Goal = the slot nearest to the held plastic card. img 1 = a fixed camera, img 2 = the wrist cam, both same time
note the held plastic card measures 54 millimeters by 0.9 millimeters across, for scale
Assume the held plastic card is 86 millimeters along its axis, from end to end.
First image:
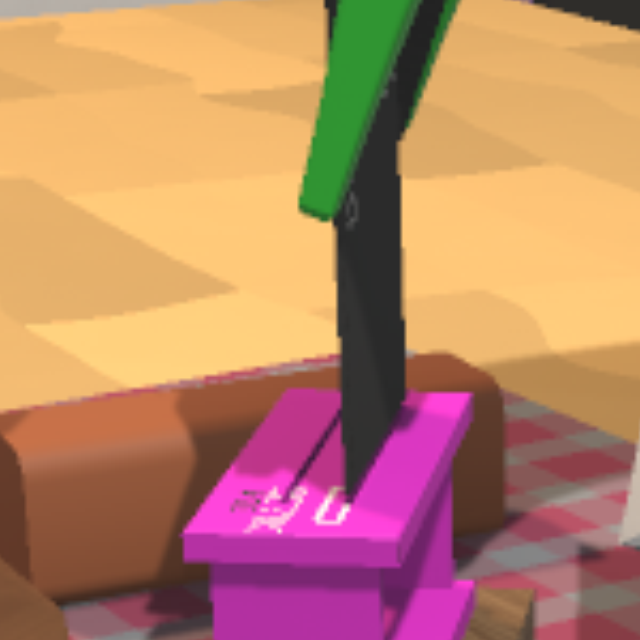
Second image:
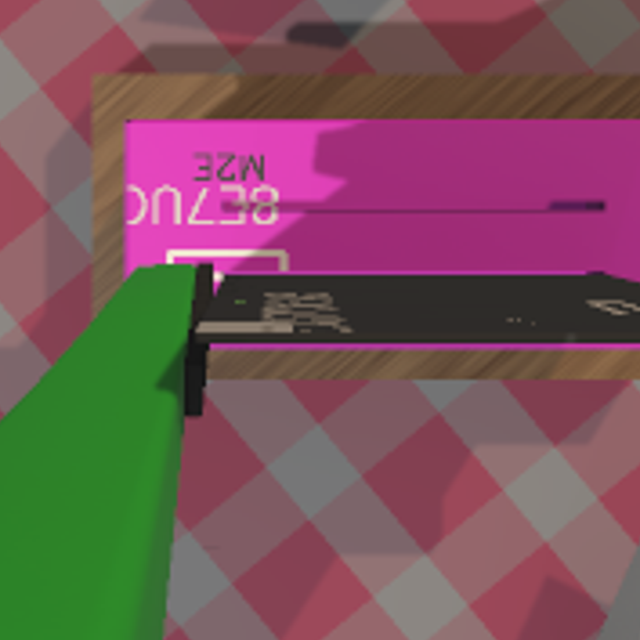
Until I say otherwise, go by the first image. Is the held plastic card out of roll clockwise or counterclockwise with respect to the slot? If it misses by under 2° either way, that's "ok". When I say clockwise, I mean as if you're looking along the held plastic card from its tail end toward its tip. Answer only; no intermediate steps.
ok

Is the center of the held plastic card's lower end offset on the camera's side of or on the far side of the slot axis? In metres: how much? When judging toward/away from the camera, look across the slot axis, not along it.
0.0000 m
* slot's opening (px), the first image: (376, 452)
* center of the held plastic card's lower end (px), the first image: (377, 444)
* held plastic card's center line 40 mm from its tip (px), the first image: (368, 196)
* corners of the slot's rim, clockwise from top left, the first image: (399, 407), (407, 407), (352, 503), (343, 503)
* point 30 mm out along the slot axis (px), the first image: (371, 268)
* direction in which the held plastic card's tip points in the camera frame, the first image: [0.02, 0.93, 0.36]
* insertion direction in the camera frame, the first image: [0.02, 0.93, 0.37]
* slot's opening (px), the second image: (414, 276)
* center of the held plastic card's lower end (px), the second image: (415, 277)
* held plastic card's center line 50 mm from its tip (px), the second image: (461, 304)
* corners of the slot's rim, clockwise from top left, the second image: (229, 271), (599, 271), (599, 281), (229, 281)
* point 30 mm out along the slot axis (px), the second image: (437, 291)
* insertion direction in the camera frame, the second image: [0.00, 0.00, 1.00]
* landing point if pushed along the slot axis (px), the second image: (414, 276)
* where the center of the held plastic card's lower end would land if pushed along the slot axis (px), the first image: (377, 452)
